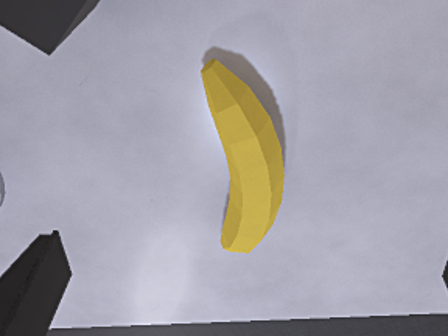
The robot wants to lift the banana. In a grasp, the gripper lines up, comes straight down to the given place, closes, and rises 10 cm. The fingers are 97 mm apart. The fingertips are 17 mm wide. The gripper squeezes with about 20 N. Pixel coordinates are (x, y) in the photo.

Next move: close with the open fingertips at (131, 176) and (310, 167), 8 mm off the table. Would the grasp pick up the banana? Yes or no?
Yes
